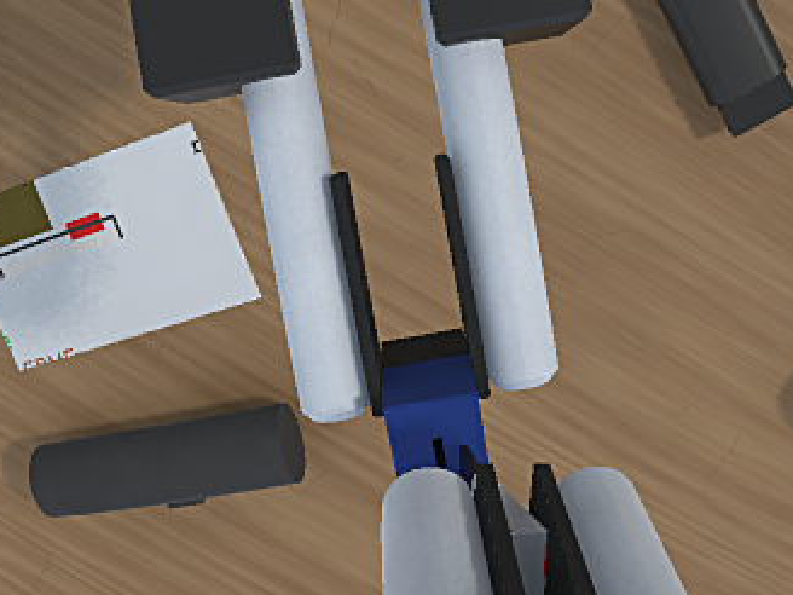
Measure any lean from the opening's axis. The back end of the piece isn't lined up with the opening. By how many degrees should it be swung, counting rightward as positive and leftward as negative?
-7°

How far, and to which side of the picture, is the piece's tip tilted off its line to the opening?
7° to the left

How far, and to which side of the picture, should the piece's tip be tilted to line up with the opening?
7° to the right

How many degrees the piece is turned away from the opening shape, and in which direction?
12° clockwise

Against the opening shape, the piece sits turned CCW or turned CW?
CW

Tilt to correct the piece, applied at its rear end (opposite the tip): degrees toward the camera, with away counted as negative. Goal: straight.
-9°

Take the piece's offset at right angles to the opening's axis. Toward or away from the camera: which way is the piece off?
Away from the camera

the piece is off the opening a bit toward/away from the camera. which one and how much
away, 1.1 mm

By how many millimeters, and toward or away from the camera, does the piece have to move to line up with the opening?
1.1 mm toward the camera.

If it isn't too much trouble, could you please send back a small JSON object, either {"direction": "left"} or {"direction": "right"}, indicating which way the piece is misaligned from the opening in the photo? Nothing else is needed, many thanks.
{"direction": "right"}

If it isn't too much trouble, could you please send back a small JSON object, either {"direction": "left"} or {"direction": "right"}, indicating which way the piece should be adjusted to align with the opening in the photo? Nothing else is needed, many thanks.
{"direction": "left"}

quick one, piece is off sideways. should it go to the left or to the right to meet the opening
to the left
